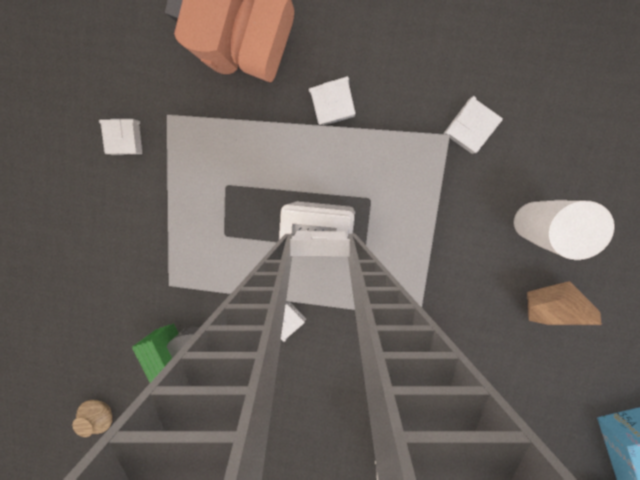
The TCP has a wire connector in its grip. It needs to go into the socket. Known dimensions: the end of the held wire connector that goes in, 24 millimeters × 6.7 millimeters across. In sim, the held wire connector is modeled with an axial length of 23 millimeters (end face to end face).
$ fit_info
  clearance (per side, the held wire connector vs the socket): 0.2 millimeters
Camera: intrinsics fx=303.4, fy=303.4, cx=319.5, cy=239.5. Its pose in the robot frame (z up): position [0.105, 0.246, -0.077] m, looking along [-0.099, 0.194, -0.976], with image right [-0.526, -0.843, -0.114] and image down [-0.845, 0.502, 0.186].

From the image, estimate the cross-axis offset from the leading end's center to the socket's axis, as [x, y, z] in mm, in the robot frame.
[3.6, 3.6, 0.0]
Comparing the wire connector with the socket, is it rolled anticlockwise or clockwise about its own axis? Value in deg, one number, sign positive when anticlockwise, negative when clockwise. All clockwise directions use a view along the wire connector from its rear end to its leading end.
+5
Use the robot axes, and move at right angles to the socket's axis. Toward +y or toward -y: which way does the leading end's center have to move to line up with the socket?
+y
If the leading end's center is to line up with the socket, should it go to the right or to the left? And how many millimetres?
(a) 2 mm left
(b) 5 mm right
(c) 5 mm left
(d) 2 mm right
c
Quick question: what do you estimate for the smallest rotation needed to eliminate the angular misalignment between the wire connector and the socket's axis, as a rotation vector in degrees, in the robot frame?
[-4, 4, 0]
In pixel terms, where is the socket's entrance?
(313, 232)
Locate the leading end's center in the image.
(320, 237)
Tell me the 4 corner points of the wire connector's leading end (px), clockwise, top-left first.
(296, 231), (344, 231), (344, 244), (297, 244)
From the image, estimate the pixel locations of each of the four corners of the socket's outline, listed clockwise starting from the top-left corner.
(291, 223), (336, 227), (335, 240), (291, 236)
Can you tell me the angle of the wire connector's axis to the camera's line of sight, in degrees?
11
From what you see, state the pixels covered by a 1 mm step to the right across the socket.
1.8
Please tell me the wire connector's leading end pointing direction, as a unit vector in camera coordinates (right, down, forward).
[0.02, -0.20, 0.98]
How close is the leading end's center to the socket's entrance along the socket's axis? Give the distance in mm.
Hard to tell when looking along the axis: probably 1 to 18 mm. A side view would settle it.
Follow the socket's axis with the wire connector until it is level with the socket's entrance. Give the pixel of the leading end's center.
(322, 234)
